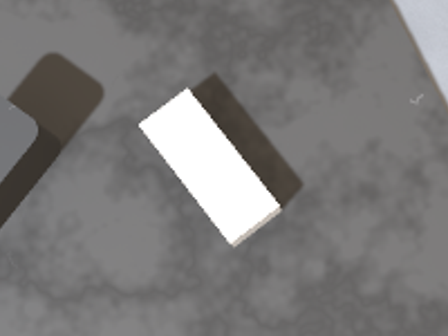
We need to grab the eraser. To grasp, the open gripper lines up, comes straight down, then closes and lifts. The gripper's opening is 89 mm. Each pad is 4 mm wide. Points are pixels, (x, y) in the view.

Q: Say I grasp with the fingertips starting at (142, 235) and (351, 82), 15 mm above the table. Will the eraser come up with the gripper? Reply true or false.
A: false
